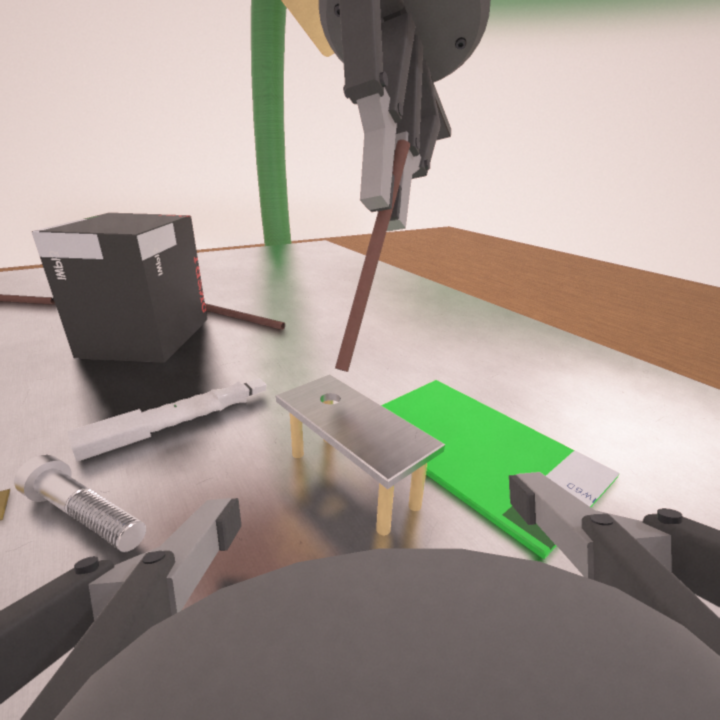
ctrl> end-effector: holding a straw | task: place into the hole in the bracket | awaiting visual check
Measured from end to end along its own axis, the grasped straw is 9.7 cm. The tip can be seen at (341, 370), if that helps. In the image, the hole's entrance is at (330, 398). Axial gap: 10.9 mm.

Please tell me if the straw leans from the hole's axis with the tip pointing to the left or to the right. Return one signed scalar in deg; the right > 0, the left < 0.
-16
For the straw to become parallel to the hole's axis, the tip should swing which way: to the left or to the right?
right
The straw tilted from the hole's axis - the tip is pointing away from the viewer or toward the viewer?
toward
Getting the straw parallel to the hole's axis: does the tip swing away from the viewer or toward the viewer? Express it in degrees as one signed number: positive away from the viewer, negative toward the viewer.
31
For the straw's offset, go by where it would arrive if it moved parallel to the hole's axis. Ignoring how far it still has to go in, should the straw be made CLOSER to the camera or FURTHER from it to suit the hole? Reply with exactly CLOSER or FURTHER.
CLOSER
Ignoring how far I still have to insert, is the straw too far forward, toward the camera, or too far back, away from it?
It's too far back.
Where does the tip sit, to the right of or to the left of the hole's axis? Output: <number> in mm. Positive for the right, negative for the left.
4.5
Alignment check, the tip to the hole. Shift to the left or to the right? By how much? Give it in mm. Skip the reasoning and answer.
left, 4.5 mm
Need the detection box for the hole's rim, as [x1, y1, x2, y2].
[319, 393, 340, 404]
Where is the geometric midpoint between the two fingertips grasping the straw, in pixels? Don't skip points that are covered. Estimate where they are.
(384, 214)
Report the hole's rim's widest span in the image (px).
21 px
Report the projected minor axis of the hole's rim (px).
11 px
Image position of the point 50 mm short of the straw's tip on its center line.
(374, 251)
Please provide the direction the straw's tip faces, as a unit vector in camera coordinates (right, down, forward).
[-0.26, 0.96, -0.07]
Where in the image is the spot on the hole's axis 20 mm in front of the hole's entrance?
(329, 353)
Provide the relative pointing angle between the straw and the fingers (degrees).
11°
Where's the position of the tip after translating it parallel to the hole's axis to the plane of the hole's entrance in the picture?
(341, 393)
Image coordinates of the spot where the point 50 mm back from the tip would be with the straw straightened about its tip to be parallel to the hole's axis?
(341, 240)
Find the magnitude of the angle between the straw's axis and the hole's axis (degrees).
35°
